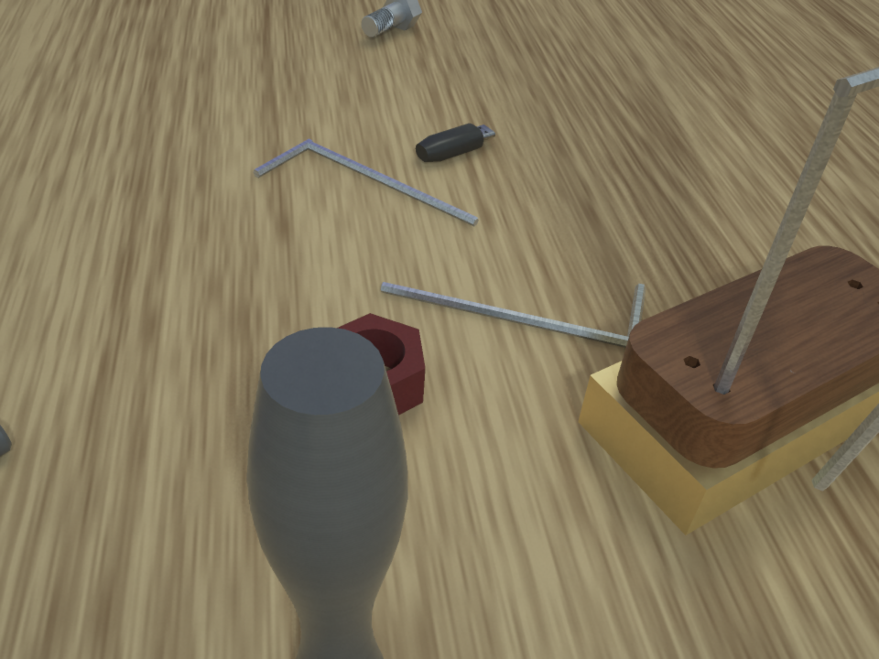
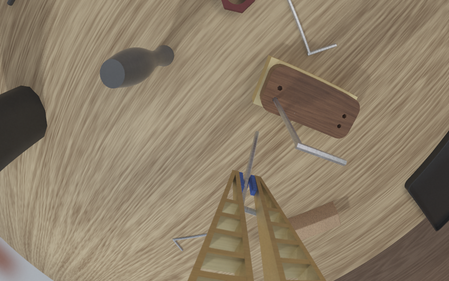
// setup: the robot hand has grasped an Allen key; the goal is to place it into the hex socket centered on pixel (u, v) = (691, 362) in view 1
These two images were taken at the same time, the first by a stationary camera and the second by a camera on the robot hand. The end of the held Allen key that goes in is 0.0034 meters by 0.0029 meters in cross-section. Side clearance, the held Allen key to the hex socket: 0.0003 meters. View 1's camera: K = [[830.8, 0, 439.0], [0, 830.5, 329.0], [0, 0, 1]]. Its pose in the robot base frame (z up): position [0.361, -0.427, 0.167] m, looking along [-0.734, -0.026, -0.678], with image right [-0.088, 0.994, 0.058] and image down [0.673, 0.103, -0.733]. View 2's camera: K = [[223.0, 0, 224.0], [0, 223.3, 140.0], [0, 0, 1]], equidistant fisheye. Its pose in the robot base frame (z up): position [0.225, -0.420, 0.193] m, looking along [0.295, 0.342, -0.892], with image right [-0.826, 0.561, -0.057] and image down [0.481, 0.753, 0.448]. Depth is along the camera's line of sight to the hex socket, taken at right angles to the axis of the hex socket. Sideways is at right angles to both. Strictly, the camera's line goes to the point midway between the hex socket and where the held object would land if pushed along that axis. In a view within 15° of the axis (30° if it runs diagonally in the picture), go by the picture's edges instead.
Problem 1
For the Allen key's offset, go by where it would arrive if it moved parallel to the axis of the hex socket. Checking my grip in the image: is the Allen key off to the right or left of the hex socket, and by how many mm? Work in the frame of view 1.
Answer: Right, 33.9 mm
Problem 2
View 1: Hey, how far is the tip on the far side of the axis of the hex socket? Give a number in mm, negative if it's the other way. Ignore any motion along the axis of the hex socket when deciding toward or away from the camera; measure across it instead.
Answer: -19.2
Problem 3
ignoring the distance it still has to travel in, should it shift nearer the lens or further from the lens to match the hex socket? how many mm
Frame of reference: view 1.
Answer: further from the lens, 19.2 mm
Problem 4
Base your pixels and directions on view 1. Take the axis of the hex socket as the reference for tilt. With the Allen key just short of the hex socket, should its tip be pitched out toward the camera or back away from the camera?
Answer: Out toward the camera
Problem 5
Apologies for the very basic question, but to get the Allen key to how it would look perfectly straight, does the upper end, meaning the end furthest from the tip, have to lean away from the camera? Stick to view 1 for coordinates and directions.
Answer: Yes
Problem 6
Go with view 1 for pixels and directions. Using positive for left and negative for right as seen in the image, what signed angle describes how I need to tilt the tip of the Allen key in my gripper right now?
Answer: -4°
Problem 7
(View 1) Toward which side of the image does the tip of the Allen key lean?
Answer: Left
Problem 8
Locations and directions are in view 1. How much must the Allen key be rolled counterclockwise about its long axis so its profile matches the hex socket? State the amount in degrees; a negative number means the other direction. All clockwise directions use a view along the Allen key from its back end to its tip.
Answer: -2
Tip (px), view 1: (819, 483)
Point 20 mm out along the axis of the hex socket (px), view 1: (716, 296)
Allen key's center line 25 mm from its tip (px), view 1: (874, 423)
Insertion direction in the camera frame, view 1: [-0.06, 0.73, 0.68]
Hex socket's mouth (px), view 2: (279, 88)
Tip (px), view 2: (257, 132)
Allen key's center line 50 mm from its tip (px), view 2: (248, 173)
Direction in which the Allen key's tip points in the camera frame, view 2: [0.23, -0.52, 0.82]
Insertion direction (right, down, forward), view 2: [0.06, -0.45, 0.89]
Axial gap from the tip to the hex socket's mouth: 0.4 mm
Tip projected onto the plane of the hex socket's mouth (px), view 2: (257, 132)
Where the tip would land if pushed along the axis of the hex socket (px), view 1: (818, 485)
